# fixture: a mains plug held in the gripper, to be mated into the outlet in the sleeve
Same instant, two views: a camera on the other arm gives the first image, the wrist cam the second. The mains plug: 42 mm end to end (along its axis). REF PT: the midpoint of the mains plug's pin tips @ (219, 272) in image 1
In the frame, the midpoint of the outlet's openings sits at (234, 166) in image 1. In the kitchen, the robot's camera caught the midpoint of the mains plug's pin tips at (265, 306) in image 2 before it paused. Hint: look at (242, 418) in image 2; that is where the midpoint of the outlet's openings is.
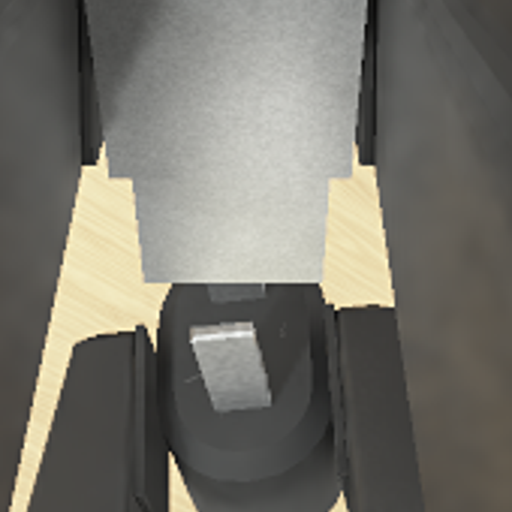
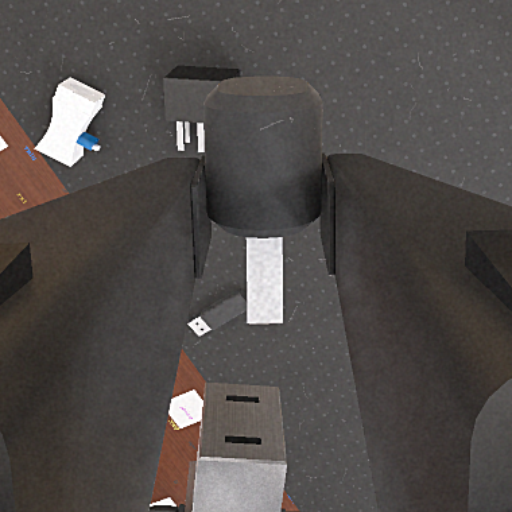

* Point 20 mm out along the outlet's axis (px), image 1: (236, 267)
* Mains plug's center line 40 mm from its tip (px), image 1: (264, 426)
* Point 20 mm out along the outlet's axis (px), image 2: (254, 323)
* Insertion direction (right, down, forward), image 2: [-0.12, 0.97, 0.19]
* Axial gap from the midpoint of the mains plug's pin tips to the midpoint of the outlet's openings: 23 mm
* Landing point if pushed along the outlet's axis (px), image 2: (252, 415)
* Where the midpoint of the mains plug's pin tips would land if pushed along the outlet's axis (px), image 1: (214, 155)
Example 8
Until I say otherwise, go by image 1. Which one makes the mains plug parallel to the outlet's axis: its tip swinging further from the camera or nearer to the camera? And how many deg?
Nearer, 0.8°
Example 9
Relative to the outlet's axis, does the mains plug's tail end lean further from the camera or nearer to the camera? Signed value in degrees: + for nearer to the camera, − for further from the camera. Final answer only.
0.8
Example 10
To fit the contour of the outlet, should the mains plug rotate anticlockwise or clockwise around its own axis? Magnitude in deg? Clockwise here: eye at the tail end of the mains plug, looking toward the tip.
Anticlockwise, 2.7°
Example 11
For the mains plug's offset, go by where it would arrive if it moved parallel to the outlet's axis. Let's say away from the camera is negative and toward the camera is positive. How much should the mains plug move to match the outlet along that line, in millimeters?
+1 mm
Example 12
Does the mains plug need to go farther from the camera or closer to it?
Closer to the camera, by 1 mm.
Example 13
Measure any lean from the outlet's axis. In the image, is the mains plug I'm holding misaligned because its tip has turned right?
No
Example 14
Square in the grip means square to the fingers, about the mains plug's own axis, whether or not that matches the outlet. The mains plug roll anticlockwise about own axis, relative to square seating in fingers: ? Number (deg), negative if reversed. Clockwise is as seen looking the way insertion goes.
0.0
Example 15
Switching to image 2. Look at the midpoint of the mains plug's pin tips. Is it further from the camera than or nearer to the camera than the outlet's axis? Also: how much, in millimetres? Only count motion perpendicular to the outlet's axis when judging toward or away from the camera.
Further, 1 mm
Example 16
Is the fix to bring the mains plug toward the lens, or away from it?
Toward the lens, 1 mm.
